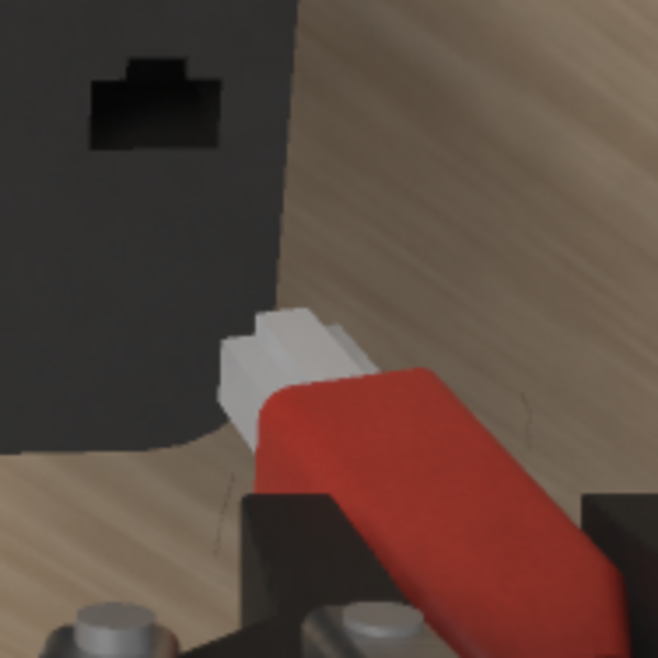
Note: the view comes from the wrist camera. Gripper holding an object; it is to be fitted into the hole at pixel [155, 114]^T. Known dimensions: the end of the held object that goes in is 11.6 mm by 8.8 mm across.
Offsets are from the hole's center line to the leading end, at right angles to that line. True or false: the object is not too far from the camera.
False

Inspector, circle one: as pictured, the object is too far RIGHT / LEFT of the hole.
Right

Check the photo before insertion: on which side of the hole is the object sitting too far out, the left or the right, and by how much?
The right, 3.4 mm

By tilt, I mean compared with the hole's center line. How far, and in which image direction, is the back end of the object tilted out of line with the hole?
11.4° to the right

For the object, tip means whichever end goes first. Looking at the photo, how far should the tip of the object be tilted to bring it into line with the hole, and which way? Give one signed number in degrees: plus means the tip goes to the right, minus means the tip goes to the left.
11.4°

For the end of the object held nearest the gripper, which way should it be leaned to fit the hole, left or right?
left
